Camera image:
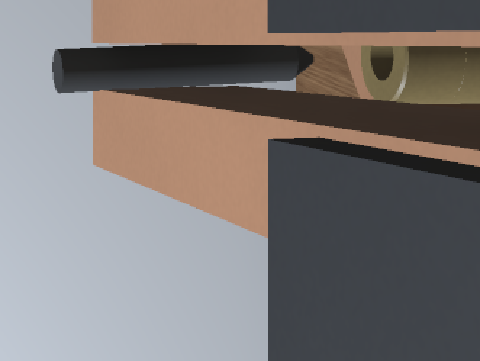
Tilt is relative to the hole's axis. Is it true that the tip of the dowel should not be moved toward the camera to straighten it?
No
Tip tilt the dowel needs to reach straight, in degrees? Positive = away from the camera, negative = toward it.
-5.1°
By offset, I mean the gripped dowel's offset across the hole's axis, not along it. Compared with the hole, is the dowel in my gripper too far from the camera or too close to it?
It's too far from the camera.
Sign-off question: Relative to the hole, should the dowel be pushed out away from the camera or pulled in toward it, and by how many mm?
In toward the camera, 1.6 mm
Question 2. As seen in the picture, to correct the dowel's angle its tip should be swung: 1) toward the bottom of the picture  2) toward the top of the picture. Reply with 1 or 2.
1
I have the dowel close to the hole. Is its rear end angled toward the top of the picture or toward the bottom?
Bottom
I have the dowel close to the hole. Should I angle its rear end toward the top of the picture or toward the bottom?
Top
